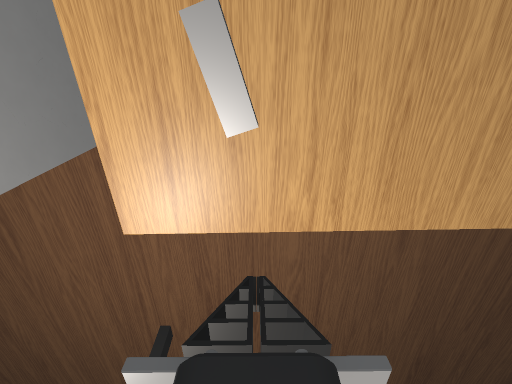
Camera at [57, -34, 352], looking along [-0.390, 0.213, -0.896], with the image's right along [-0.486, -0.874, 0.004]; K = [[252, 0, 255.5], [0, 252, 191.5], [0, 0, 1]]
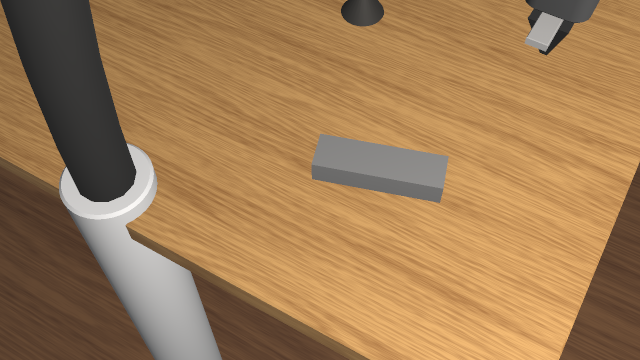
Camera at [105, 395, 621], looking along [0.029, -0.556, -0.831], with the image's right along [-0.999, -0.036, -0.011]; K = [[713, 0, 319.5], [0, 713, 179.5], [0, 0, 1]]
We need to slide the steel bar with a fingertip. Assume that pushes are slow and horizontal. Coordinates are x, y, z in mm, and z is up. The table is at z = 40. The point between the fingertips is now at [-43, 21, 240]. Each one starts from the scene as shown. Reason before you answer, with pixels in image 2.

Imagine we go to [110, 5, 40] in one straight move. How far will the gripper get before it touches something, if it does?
Path of the gripper's tip: [545, 49] to [335, 178]
Height above the table: 200 mm to 0 mm
After 222 mm, a finger hits the steel bar at [353, 164].
Answer: About 222 mm

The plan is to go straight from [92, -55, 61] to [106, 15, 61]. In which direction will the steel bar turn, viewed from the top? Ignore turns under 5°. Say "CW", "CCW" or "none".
Center of mass: [379, 167]
Path: [354, 118] to [339, 175]
Looking along the push, its line passes 35 mm right of the center of mass.
Pushing on the right turns it counterclockwise.
Answer: CCW

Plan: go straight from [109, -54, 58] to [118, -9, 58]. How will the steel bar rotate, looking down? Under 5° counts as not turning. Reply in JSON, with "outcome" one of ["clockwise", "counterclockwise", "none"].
Center of mass: [379, 167]
Path: [337, 120] to [327, 156]
Looking along the push, its line passes 51 mm right of the center of mass.
Pushing on the right turns it counterclockwise.
Answer: {"outcome": "counterclockwise"}

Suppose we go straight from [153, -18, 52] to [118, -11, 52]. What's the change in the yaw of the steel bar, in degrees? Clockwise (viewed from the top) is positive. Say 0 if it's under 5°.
Center of mass: [379, 167]
Path: [292, 151] to [327, 158]
The line of the push goes through the center of mass.
That leaves almost no lever to turn it.
Answer: 0

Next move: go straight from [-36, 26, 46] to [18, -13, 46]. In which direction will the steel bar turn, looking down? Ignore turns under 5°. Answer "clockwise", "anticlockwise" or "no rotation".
Center of mass: [379, 167]
Path: [488, 197] to [428, 162]
Looking along the push, its line passes 38 mm right of the center of mass.
Pushing on the right turns it counterclockwise.
Answer: anticlockwise

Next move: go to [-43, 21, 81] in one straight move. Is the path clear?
Path of the gripper's tip: [545, 49] to [502, 172]
Height above the table: 200 mm to 41 mm
Nothing is in the way.
Answer: Yes
